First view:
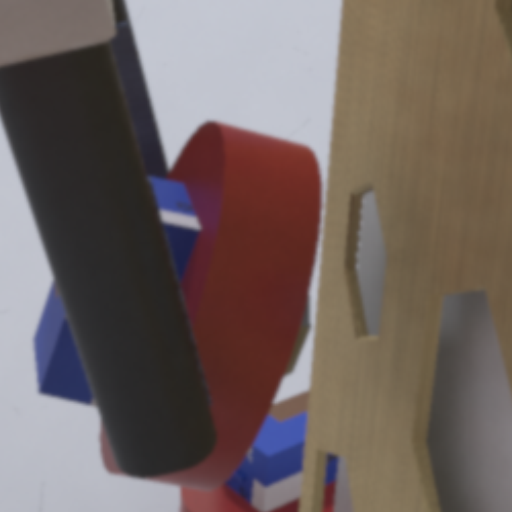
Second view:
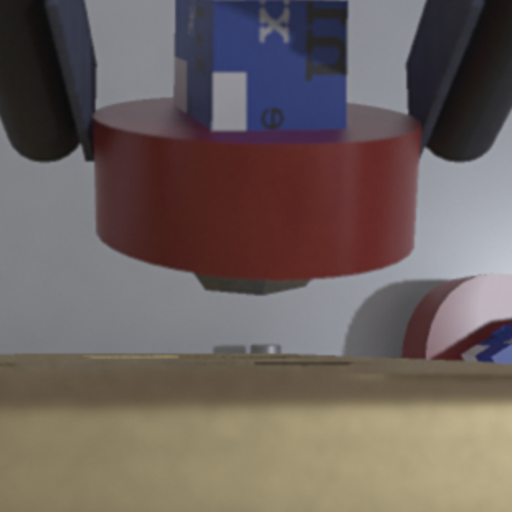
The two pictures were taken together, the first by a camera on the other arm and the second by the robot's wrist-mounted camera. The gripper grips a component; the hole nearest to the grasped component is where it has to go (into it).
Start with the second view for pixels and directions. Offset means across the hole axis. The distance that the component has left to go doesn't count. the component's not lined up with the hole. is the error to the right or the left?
to the left
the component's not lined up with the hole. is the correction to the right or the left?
to the right
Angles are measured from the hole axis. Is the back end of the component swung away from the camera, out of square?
No
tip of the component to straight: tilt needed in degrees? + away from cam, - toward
-16°
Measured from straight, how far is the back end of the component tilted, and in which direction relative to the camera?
16°, toward the camera
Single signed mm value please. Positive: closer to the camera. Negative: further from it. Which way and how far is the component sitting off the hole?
-9.1
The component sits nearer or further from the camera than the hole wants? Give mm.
Further, 9.1 mm.
